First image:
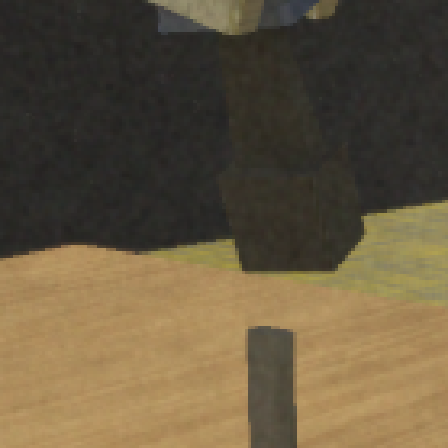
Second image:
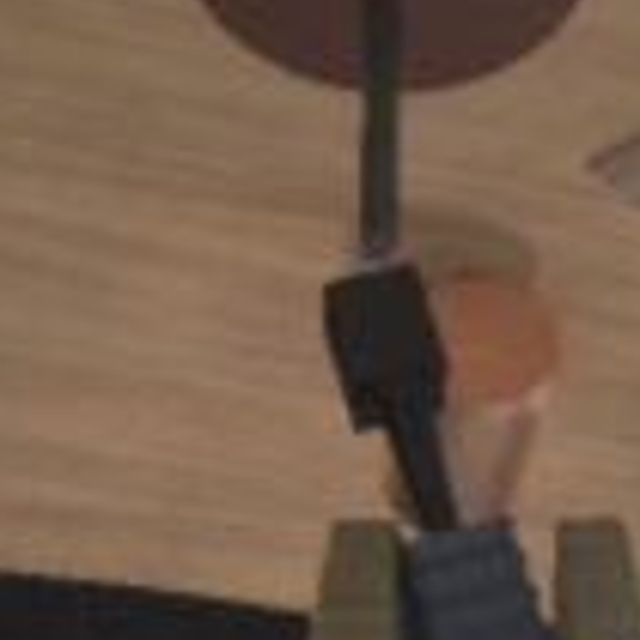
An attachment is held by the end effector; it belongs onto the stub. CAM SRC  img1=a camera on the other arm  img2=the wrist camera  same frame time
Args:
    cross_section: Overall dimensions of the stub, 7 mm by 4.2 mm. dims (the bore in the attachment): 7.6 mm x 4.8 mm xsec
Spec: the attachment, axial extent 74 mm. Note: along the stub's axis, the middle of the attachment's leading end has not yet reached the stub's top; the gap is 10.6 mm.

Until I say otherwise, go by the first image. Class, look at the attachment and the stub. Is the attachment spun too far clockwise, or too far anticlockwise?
anticlockwise
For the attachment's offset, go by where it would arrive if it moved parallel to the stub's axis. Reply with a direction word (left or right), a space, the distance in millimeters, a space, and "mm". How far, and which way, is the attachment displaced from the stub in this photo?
right 5 mm
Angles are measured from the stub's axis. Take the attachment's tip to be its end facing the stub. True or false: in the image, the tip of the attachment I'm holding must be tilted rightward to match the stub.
False
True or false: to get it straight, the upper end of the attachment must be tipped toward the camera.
False
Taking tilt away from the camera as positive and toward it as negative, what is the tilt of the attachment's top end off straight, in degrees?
-13°
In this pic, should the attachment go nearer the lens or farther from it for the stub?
Farther
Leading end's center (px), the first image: [304, 253]
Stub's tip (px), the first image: [270, 331]
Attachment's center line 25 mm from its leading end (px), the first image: [260, 72]
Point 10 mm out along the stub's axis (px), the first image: [268, 256]
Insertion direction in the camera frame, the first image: [0.00, 0.96, 0.29]
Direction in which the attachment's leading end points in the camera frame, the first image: [0.20, 0.84, 0.50]
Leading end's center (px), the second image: [368, 299]
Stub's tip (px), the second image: [378, 247]
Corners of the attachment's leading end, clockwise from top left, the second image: [321, 281], [416, 258], [411, 316], [324, 337]
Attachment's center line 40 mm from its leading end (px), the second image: [469, 612]
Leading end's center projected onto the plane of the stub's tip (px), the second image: [370, 224]
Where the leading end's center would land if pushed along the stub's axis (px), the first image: [305, 332]
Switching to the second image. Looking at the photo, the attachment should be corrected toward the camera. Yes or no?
No
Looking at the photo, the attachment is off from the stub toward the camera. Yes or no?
Yes
